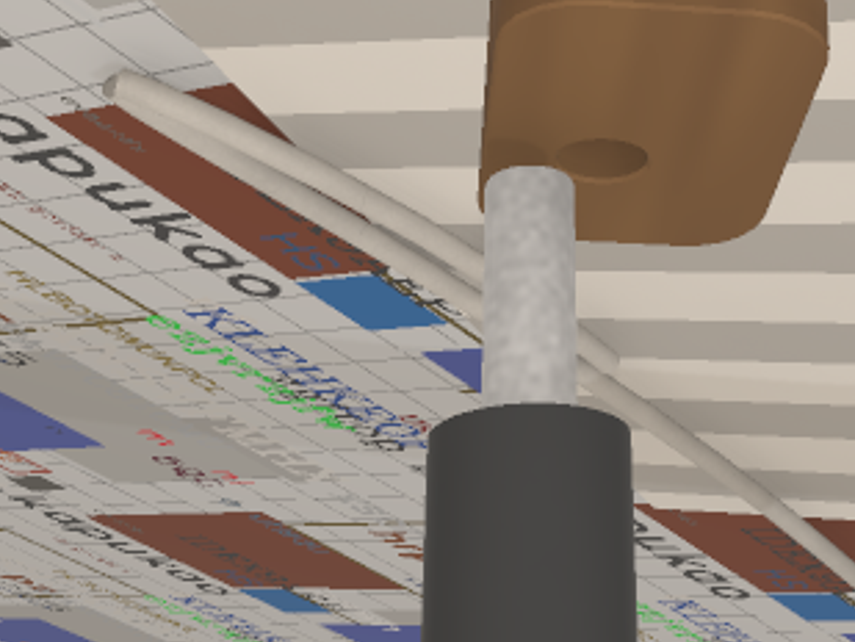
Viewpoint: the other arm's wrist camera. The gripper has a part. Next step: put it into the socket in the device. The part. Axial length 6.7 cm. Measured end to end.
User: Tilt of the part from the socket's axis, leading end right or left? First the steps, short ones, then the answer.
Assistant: Leading end at (529, 184)
20 mm back along its center line: (529, 550)
If it were straight, that would be at (512, 551)
The difference has a component of 17.5 px right
At about 20.06 px/mm, that's 17.5 / 20.06 = 0.9 mm
Its rear end leans asin(0.9 / 20) = 3° that way, so its leading end points left
=> left
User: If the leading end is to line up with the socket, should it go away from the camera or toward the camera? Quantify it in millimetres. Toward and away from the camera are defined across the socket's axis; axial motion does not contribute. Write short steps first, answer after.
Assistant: Leading end at (529, 184), socket at (601, 161)
Gap along the axis ≈ 2.2 mm
Pushed straight in, it lands at (531, 149)
Its miss has a component of 10.8 px toward the camera
Scale that way ≈ 7.9 px/mm
Offset = 10.8 / 7.9 = 1.4 mm
=> 1.4 mm away
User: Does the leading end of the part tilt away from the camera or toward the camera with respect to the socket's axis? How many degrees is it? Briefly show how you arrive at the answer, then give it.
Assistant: Leading end at (529, 184)
20 mm back along its center line: (529, 550)
If it were straight, that would be at (512, 551)
The difference has a component of 0.1 px toward the camera
At about 5.62 px/mm, that's 0.1 / 5.62 = 0.0 mm
Its rear end leans asin(0.0 / 20) = 0° that way
=> 0°
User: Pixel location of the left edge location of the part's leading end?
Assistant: (484, 185)
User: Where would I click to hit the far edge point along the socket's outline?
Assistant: (600, 181)
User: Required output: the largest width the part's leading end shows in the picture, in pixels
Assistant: 89
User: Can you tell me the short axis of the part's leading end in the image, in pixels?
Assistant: 39
